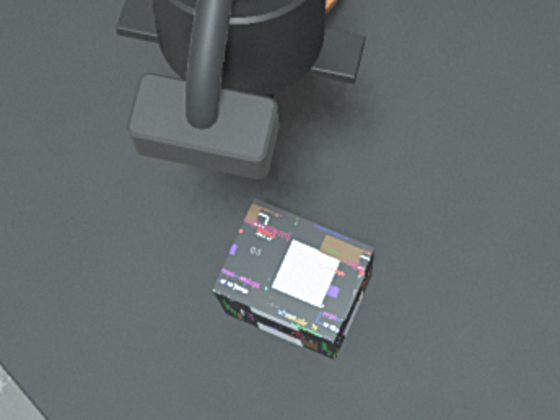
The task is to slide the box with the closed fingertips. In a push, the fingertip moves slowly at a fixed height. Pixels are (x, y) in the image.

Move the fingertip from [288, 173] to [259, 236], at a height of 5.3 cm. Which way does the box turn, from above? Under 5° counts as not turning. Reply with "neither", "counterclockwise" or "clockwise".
counterclockwise
